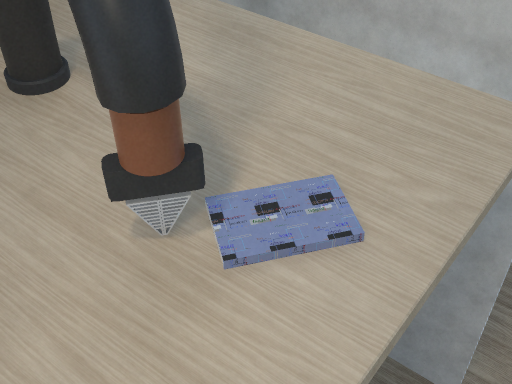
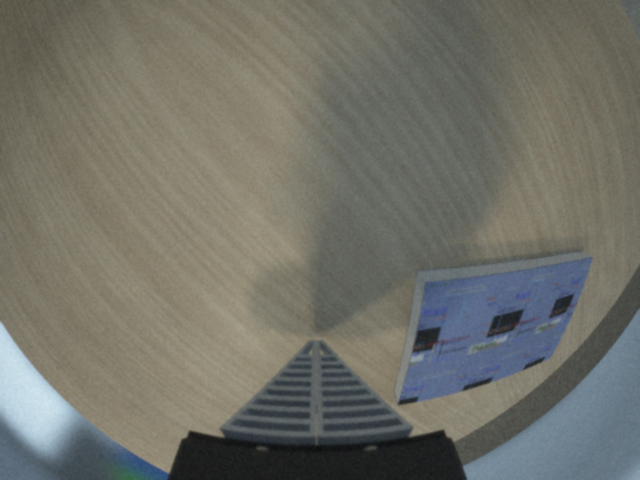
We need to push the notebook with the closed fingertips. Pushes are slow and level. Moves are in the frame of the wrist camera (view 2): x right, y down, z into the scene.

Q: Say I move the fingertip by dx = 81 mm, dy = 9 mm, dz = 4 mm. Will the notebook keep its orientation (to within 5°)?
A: Yes

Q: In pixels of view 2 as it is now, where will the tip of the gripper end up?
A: [450, 344]

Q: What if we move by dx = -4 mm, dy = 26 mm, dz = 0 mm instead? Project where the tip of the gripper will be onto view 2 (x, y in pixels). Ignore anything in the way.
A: [308, 384]
